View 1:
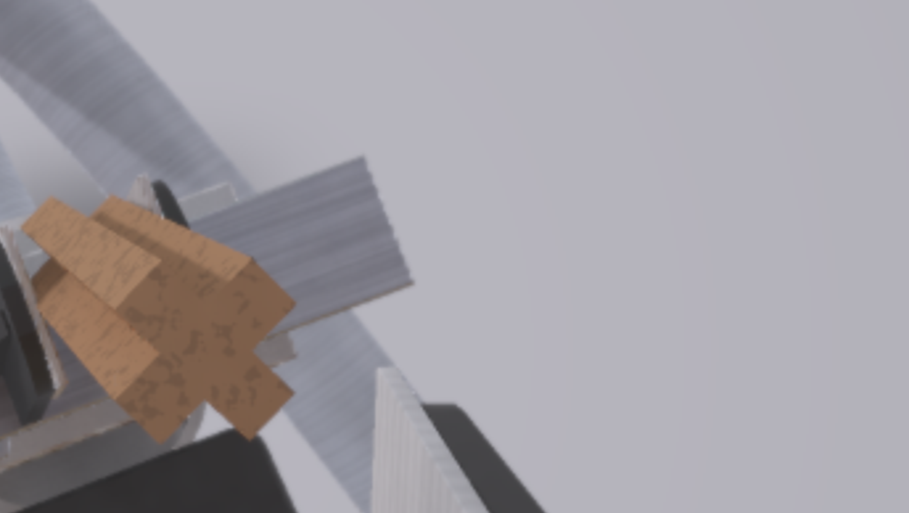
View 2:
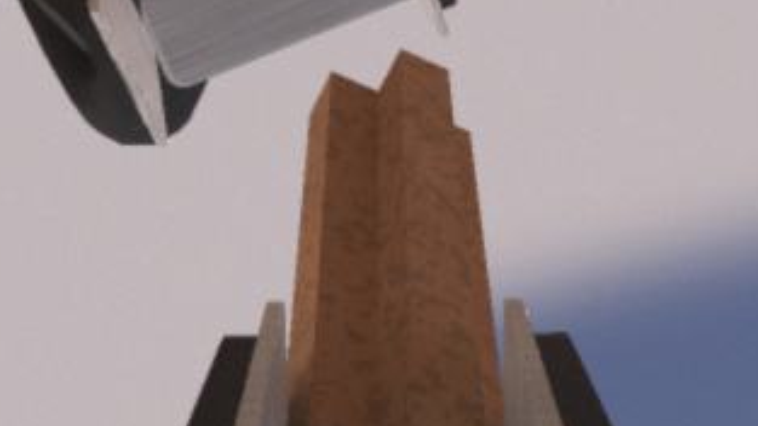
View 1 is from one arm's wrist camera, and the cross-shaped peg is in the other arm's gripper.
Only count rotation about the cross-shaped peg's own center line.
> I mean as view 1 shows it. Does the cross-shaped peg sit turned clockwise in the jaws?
no

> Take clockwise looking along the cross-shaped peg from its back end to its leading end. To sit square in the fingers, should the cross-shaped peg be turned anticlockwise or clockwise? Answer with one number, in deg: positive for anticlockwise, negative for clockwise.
26
